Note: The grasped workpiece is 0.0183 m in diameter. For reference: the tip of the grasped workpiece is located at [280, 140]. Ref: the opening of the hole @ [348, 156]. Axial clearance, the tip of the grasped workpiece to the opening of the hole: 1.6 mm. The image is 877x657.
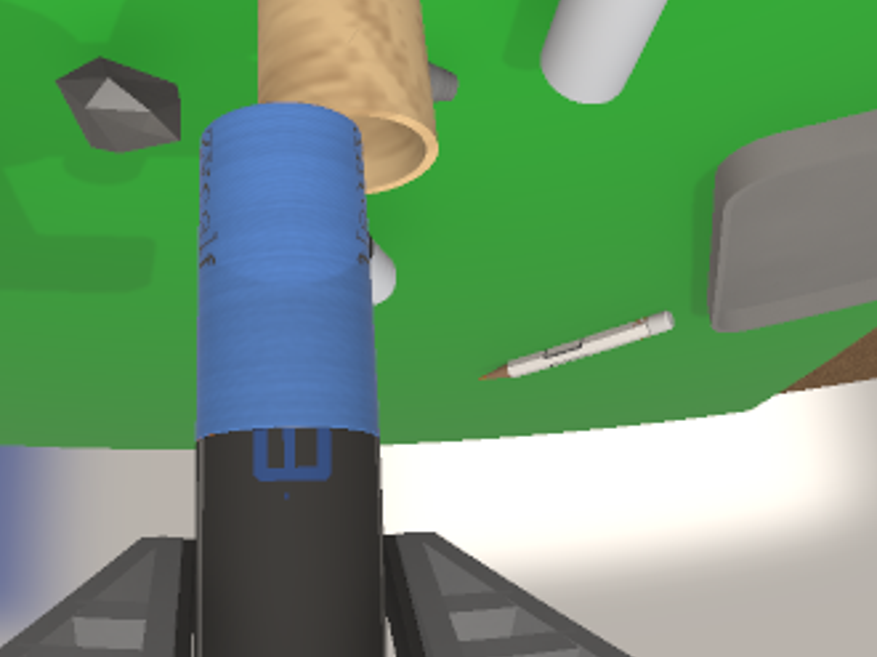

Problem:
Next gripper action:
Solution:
Move the grasped workpiece 7.8 mm right and 7.4 mm to the far side. Then push it straight in.
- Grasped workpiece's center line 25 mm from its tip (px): [286, 355]
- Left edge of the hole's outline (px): [270, 159]
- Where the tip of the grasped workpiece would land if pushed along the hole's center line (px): [280, 128]
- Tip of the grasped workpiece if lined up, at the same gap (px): [349, 167]
